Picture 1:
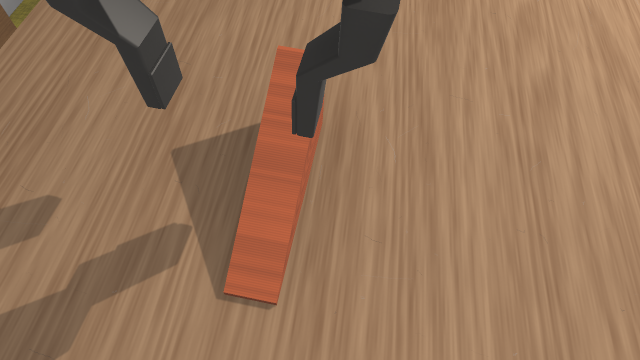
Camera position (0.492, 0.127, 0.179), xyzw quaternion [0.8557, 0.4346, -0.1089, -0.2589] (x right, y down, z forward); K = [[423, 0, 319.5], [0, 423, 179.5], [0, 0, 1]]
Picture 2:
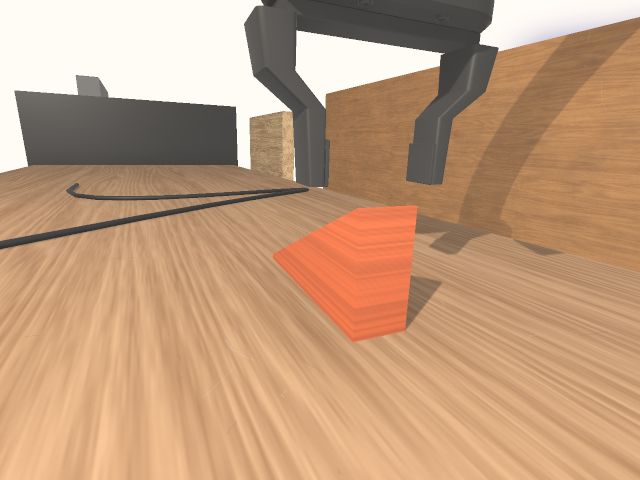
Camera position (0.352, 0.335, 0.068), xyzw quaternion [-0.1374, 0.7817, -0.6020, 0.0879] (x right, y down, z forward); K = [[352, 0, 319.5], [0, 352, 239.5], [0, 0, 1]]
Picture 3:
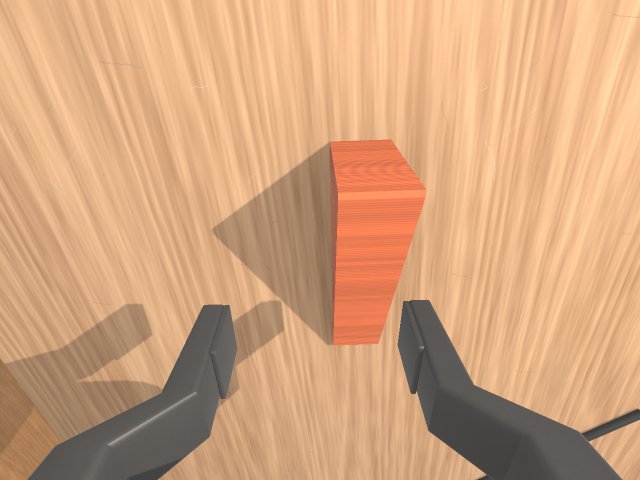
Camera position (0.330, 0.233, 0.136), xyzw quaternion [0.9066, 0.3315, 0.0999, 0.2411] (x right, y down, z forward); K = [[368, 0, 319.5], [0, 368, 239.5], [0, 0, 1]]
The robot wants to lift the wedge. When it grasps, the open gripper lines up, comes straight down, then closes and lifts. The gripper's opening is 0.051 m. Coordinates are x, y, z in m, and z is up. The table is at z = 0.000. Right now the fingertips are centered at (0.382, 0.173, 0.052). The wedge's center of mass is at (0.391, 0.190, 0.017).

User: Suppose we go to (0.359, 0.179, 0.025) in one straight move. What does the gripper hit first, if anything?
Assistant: The wedge
